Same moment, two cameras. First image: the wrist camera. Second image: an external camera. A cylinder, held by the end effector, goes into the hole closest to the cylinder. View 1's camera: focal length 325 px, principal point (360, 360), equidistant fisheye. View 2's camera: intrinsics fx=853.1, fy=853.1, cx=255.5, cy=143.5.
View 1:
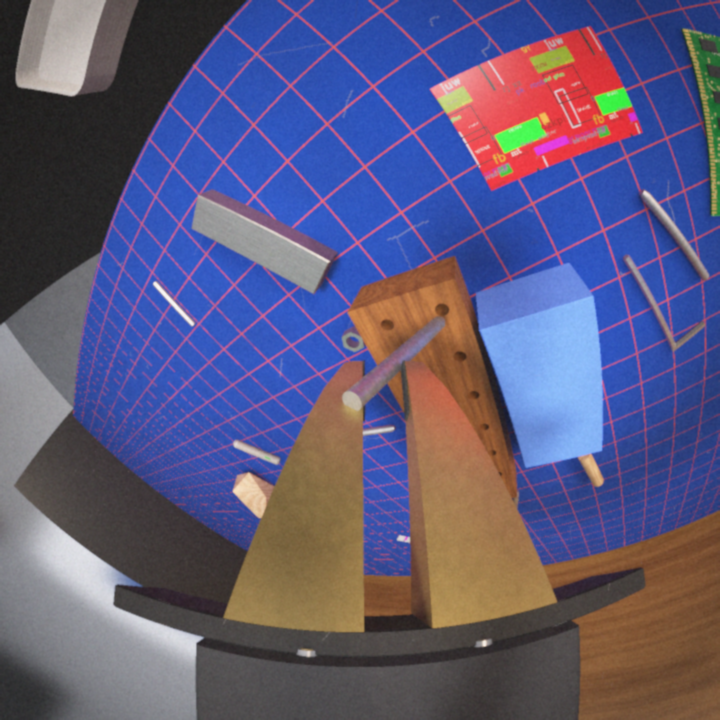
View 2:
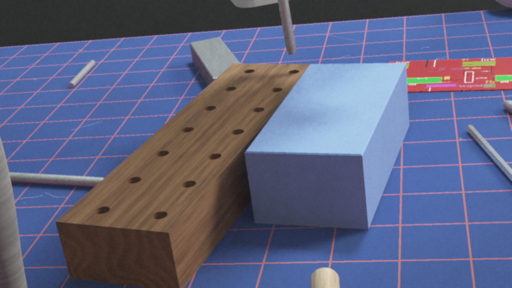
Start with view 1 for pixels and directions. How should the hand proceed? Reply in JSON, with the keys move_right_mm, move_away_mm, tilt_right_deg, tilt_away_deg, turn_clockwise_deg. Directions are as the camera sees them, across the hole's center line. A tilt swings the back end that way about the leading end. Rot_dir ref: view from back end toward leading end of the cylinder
{"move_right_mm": 0.0, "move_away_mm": 0.6, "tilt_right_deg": 17, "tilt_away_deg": 13, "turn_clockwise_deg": 0}
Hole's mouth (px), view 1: (442, 309)
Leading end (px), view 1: (441, 320)
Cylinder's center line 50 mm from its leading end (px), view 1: (387, 369)
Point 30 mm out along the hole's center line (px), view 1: (438, 349)
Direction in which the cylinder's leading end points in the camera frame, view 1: [0.52, -0.39, 0.76]
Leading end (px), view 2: (292, 54)
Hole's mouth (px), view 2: (293, 71)
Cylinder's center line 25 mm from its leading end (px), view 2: (284, 10)
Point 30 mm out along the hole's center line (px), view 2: (287, 21)
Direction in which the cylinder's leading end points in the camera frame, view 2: [0.17, 0.98, 0.06]
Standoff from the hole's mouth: 10.4 mm
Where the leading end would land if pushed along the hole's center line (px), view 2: (294, 71)
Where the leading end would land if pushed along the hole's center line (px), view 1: (442, 308)
